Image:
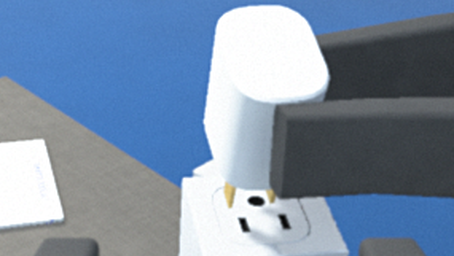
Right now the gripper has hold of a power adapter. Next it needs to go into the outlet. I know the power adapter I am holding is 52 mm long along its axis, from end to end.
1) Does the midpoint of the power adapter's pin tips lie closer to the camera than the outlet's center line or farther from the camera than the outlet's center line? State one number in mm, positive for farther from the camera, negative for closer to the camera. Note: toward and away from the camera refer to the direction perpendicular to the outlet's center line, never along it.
-1.5
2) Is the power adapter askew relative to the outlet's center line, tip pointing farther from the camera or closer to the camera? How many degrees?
Farther, 14 degrees
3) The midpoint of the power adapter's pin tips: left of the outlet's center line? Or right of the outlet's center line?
Left
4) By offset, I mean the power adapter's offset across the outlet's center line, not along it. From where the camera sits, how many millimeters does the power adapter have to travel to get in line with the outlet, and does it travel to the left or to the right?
5.9 mm, to the right
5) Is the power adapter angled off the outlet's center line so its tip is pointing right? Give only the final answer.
No
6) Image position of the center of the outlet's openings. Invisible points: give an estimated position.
(260,212)
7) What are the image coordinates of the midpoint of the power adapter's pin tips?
(244,185)
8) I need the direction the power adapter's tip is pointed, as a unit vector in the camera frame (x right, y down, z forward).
[-0.09, 0.52, 0.85]
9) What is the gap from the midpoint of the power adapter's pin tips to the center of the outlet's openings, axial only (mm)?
10.8 mm
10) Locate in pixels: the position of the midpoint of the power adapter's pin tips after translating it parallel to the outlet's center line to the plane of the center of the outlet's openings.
(241,213)
